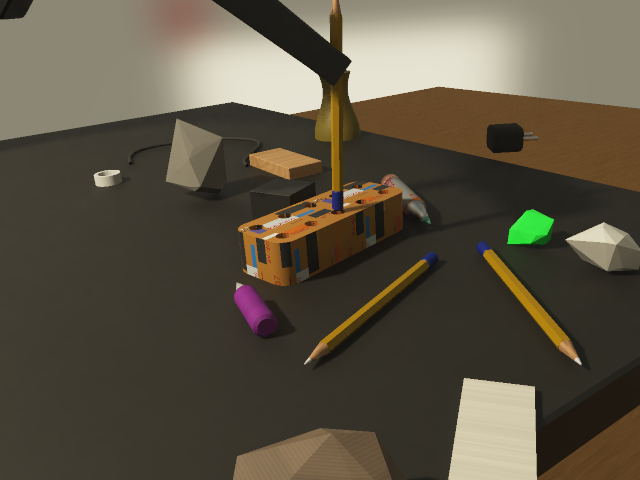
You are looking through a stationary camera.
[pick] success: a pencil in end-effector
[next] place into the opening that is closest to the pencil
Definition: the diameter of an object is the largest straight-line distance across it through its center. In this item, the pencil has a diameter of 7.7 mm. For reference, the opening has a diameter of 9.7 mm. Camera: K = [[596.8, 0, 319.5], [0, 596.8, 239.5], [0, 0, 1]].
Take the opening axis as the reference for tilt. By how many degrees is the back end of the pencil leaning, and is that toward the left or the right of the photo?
2.7°, toward the right.

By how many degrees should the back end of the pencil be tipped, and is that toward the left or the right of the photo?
2.7°, toward the left.
